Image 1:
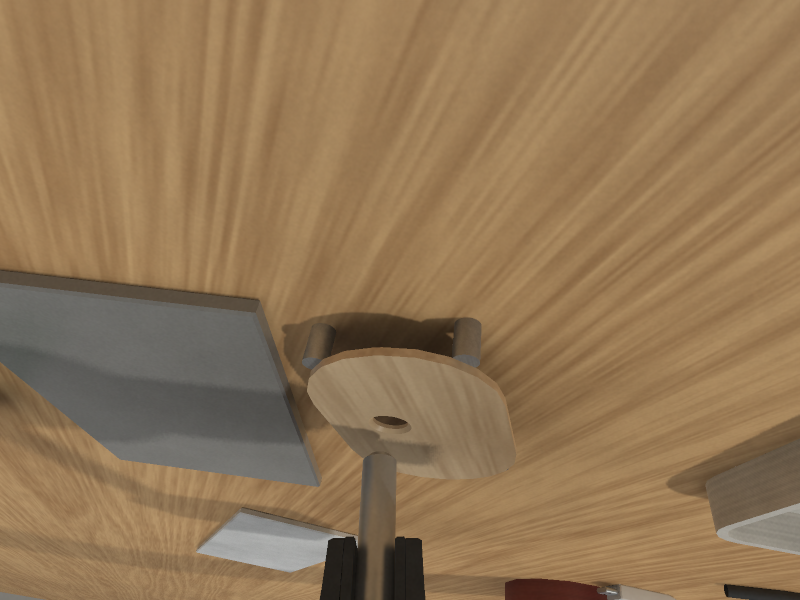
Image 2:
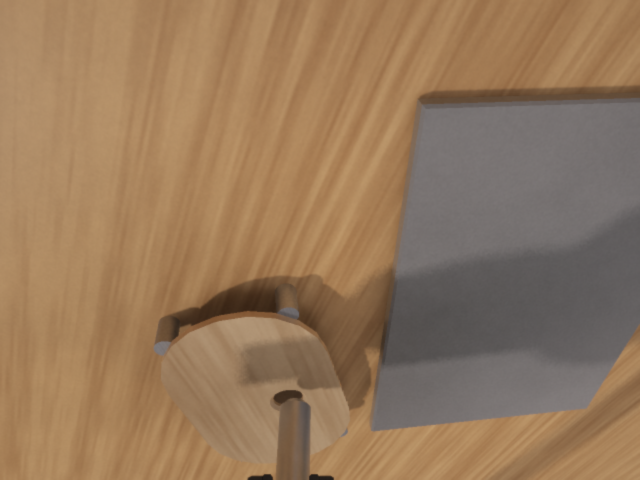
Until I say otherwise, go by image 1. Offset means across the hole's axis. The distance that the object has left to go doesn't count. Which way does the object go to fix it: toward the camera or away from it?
Toward the camera, 6.4 mm.
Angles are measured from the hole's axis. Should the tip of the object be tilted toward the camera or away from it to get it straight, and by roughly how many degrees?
Toward the camera, 7.8°
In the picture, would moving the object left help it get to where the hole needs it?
No
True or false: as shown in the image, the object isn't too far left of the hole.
False
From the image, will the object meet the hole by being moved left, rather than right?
No
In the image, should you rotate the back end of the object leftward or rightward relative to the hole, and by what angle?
Leftward, 6.5°
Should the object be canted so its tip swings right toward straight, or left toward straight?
Right
